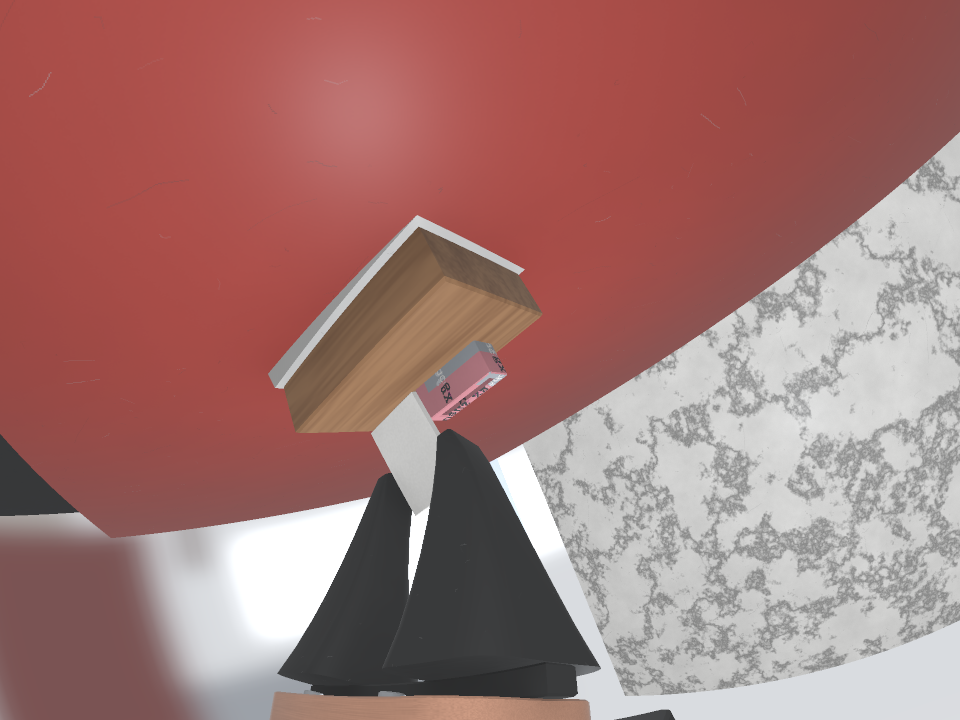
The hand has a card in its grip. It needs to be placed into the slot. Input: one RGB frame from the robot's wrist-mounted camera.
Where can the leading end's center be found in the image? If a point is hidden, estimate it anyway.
(392, 413)
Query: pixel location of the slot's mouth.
(467, 398)
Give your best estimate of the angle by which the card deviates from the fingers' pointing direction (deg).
41 degrees
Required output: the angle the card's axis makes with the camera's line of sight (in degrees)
69 degrees
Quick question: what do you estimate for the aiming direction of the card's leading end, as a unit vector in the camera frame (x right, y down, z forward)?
[-0.52, -0.78, 0.36]
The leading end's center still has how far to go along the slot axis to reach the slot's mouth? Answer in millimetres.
1.1 mm
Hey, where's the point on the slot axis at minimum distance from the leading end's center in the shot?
(468, 401)
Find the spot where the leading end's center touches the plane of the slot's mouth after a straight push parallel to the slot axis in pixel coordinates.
(390, 410)
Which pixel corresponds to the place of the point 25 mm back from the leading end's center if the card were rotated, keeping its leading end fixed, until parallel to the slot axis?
(420, 483)
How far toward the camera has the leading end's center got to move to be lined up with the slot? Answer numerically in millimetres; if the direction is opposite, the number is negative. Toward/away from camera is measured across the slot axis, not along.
-19.6
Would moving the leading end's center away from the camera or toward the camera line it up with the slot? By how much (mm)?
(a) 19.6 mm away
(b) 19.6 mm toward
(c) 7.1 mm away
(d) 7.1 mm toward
a
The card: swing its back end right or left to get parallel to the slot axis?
left
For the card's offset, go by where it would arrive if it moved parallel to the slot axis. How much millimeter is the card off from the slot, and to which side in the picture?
25.9 mm to the left
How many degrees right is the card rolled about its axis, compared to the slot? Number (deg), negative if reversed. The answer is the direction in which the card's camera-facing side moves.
0
